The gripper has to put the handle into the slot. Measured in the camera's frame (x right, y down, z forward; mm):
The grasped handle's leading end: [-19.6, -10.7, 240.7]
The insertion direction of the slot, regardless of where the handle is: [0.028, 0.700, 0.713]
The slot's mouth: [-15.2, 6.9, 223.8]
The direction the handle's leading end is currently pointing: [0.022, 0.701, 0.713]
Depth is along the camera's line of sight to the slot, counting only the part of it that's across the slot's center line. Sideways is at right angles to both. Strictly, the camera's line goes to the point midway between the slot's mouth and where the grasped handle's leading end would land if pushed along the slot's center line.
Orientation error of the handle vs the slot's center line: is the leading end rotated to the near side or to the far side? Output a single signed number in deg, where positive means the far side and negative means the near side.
0

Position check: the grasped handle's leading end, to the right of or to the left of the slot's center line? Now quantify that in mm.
left, 1.1 mm

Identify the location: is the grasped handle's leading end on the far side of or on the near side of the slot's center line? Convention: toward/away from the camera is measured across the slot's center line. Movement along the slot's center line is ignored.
far side
